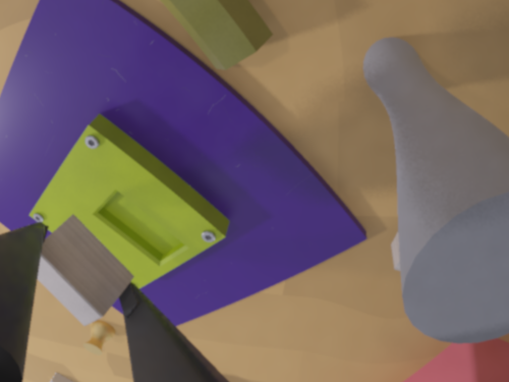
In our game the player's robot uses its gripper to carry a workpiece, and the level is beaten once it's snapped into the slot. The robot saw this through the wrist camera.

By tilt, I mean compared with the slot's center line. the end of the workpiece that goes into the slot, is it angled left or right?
right
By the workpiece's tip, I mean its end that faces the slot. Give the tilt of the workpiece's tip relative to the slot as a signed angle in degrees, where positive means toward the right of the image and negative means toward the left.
+9°
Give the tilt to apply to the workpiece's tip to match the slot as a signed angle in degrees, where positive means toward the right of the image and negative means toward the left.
-9°
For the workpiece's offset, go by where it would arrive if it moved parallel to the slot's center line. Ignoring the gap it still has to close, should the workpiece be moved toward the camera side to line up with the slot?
No
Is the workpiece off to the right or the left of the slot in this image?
The left
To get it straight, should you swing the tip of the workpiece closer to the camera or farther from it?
closer
